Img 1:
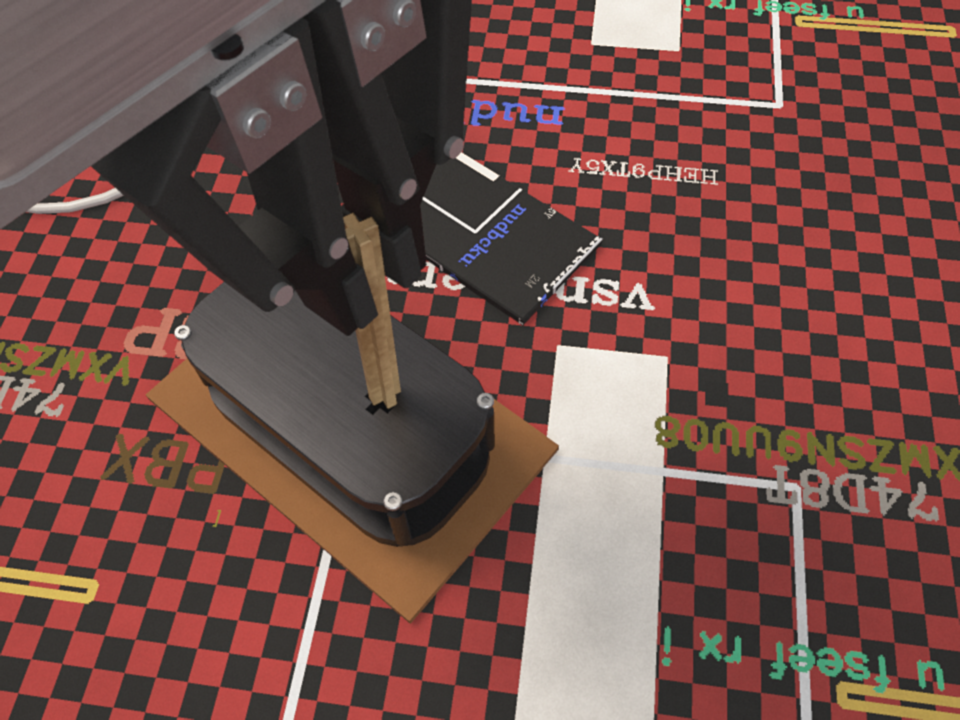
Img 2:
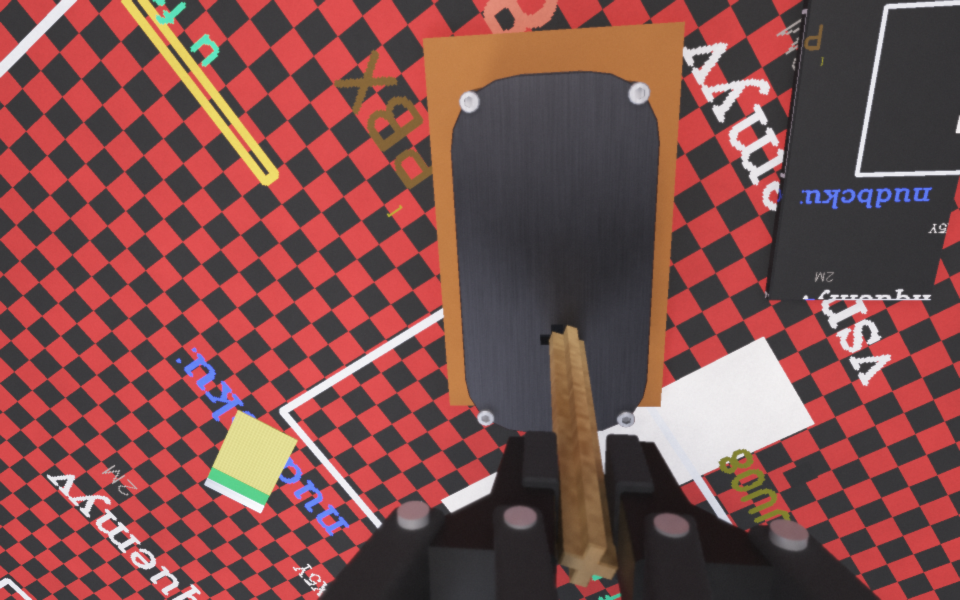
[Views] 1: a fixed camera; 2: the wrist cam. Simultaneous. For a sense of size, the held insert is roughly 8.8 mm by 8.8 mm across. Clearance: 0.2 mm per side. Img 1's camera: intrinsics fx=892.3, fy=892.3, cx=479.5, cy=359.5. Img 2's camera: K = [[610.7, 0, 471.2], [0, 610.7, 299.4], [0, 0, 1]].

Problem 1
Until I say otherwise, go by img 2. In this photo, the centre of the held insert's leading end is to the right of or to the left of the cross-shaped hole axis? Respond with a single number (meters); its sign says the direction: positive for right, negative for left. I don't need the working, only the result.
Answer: 0.0025

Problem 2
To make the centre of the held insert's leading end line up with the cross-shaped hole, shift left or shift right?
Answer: left

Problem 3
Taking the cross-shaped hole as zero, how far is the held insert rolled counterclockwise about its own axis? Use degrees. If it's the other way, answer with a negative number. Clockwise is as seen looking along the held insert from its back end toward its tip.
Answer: -19.4

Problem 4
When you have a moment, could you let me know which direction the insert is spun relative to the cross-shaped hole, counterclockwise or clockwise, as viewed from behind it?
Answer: Clockwise

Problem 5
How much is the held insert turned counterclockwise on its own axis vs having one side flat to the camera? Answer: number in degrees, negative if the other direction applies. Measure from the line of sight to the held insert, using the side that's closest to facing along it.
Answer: -24.4

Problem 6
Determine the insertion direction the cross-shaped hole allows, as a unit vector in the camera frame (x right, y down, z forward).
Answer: [0.11, -0.35, 0.93]

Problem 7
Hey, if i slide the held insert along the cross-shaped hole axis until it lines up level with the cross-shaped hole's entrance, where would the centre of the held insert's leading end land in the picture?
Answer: (566, 339)

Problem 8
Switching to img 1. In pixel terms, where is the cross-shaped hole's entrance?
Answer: (379, 401)

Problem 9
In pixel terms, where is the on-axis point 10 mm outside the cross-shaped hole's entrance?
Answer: (375, 384)

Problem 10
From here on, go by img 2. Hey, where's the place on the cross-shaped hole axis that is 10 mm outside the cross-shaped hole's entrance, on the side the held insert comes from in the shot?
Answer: (558, 355)

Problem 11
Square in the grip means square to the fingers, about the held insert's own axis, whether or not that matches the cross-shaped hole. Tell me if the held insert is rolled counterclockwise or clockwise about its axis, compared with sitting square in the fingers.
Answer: clockwise

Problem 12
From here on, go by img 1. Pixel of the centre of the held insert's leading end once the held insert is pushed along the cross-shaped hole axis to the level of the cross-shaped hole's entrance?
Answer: (385, 395)

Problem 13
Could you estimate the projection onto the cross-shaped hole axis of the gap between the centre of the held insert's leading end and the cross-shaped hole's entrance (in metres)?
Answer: 0.0003

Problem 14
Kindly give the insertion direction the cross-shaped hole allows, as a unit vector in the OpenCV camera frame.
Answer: [0.02, 0.51, 0.86]

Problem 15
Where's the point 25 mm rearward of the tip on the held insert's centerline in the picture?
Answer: (377, 352)

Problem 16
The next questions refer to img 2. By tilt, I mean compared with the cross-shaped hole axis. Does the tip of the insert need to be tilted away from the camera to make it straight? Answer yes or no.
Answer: yes

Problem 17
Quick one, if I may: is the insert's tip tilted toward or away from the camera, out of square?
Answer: Toward

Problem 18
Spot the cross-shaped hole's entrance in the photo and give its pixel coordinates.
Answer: (557, 339)

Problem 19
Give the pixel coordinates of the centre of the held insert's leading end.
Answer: (566, 340)

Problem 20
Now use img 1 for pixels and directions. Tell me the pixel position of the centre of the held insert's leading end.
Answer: (385, 395)
